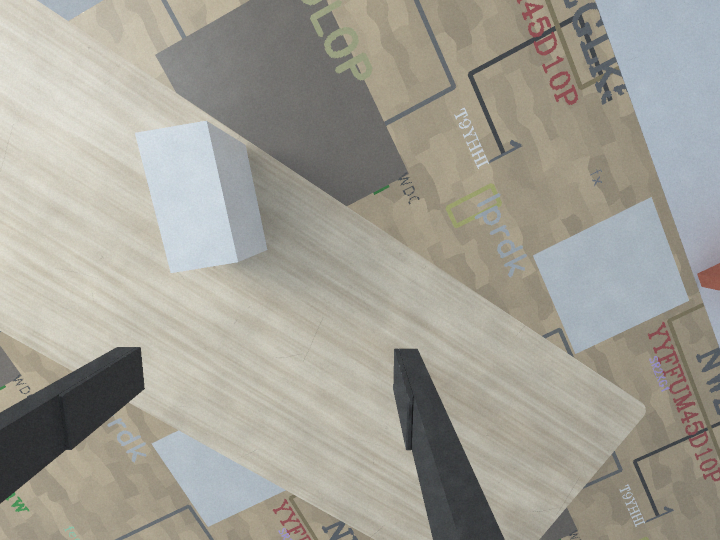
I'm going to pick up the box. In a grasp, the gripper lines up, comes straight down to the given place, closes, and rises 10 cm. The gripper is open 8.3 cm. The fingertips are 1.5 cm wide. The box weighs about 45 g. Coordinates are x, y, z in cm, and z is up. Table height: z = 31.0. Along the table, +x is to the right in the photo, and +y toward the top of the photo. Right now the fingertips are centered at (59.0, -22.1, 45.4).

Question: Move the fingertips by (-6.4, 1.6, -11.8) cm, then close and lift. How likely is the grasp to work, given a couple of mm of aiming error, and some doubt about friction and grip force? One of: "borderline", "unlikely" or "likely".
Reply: borderline

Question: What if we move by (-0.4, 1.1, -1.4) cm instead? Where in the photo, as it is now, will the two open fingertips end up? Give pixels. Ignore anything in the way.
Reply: (150, 322) and (377, 323)

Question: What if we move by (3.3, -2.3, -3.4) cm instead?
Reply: (271, 383) and (459, 383)

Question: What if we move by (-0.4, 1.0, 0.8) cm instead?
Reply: (112, 349) and (384, 351)

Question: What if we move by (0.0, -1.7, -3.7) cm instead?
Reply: (197, 366) and (384, 367)

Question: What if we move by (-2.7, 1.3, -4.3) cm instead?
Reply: (138, 298) and (324, 300)

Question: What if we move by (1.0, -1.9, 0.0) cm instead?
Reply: (179, 419) and (421, 420)
